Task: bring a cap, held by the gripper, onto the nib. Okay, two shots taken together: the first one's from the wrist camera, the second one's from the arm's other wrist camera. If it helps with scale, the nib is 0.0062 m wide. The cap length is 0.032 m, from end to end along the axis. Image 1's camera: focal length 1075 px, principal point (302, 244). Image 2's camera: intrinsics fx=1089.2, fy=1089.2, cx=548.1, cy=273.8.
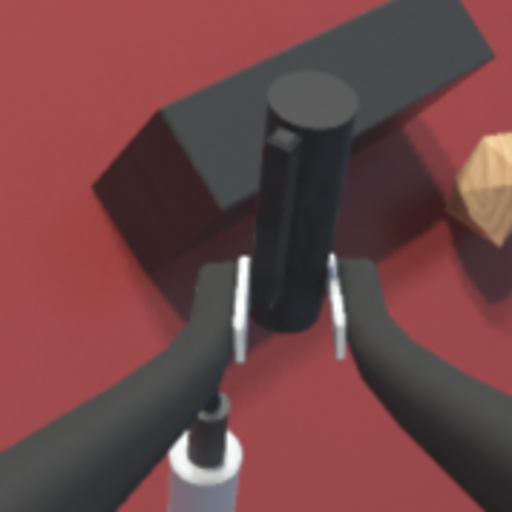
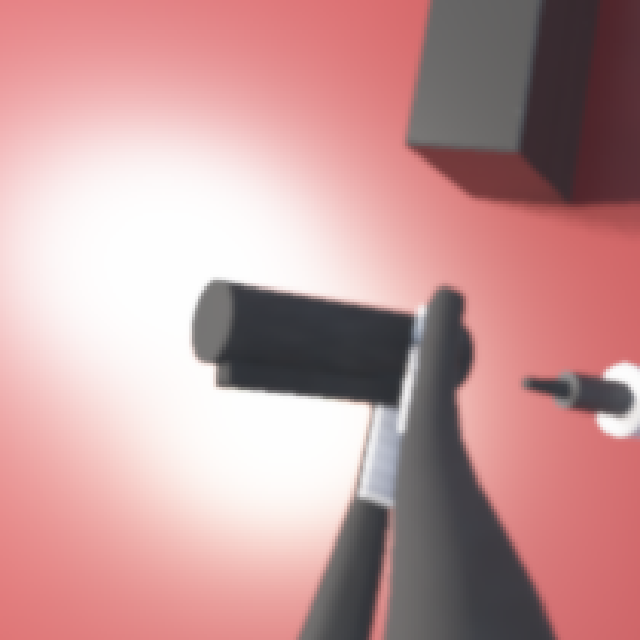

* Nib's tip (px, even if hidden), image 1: (213, 370)
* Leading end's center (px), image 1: (284, 306)
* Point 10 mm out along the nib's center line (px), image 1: (217, 322)
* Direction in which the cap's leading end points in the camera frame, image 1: [-0.10, 0.69, 0.71]
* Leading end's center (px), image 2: (452, 357)
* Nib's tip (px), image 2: (525, 382)
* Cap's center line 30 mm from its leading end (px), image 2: (226, 323)
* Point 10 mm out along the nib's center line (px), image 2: (470, 373)
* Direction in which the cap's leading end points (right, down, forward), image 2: [0.72, 0.17, 0.67]
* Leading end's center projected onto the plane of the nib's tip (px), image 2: (575, 380)
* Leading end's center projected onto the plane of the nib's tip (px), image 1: (268, 411)
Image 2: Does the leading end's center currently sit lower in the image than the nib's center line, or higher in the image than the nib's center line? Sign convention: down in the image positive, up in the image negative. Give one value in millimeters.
-1.6
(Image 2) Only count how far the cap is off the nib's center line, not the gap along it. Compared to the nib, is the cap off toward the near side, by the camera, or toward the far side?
Toward the near side, 10.0 mm.
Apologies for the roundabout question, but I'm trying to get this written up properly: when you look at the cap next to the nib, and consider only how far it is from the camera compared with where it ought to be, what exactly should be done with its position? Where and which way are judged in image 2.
Move it farther from the camera
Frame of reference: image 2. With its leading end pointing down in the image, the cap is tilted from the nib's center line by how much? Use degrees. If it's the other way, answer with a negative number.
-1
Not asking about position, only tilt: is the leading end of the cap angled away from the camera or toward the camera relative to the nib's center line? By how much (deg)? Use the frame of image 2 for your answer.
Away, 1°
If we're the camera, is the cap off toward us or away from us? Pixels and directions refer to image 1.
toward us
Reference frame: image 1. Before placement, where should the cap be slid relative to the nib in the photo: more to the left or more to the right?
It should be slid more to the left.
